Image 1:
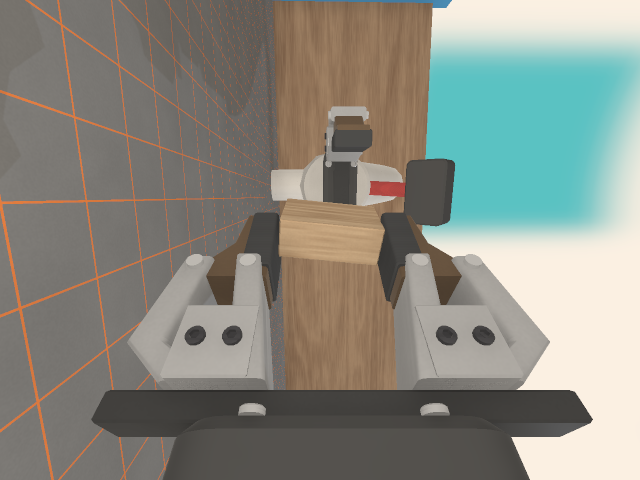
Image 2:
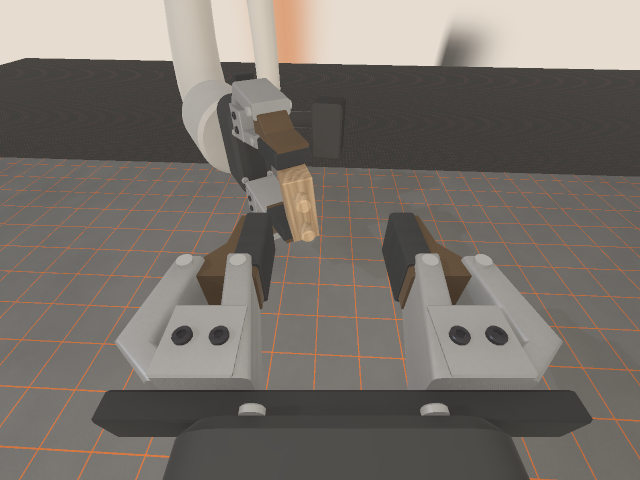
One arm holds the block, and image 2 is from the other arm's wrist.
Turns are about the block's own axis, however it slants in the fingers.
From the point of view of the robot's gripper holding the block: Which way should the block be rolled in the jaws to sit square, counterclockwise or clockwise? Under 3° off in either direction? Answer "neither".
counterclockwise

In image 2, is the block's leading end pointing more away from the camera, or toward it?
toward

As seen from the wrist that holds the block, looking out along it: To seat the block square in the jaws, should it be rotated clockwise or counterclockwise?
counterclockwise

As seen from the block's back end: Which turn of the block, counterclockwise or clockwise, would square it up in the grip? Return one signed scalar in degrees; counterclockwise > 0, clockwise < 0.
6
